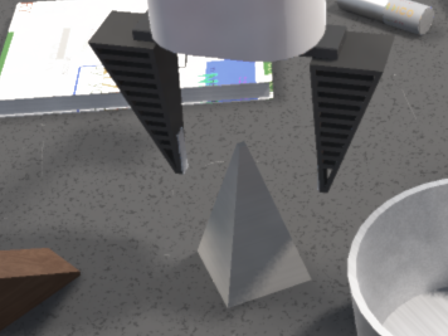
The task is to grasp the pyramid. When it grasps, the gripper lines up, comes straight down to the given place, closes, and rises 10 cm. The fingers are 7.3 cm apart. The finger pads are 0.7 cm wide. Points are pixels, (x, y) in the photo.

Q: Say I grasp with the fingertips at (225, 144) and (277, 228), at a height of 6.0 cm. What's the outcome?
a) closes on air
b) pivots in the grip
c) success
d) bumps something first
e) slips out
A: c
